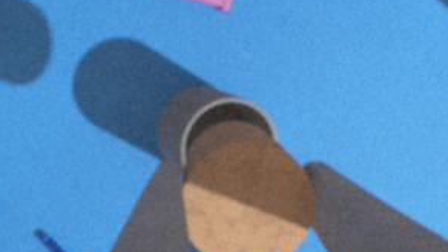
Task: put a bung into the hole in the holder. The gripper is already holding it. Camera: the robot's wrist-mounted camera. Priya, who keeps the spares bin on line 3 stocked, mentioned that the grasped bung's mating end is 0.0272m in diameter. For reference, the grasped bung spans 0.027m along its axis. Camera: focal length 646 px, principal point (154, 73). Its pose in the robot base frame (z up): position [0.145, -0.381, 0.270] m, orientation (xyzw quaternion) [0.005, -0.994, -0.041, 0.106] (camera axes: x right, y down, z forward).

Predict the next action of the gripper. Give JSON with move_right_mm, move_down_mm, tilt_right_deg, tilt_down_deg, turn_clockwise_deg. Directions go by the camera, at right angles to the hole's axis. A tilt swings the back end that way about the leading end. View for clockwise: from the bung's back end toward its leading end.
{"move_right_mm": 7.7, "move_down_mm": 0.2, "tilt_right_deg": 12, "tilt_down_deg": -4, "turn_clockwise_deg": 0}
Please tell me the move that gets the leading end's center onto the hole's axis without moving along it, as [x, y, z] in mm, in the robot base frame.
[-7.7, 0.0, 0.0]
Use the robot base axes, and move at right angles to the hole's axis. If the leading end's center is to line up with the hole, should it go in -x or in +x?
-x
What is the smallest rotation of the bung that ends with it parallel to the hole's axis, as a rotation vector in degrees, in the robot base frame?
[5, -12, 0]
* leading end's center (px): (232, 168)
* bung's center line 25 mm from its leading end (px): (246, 203)
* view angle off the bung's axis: 18.8°
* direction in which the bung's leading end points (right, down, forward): [0.00, -0.16, 0.99]
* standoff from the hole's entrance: 24.7 mm
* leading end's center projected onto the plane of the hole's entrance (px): (205, 149)
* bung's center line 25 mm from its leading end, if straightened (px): (270, 193)
